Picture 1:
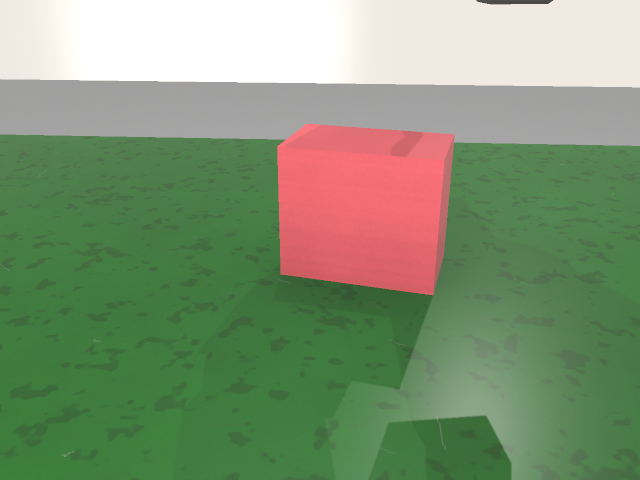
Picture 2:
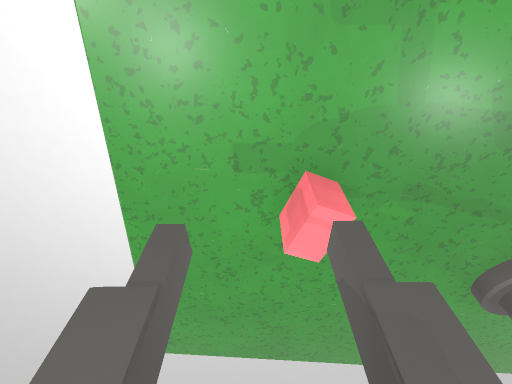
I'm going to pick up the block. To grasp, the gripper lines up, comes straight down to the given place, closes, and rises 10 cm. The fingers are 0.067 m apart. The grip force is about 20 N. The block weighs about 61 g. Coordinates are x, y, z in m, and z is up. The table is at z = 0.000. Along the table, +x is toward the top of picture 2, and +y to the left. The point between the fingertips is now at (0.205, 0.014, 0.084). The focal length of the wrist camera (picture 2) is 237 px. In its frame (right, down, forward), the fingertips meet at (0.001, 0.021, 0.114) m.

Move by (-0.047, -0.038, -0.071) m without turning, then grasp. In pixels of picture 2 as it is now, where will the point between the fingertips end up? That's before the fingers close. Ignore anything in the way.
(302, 213)

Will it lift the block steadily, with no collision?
Yes
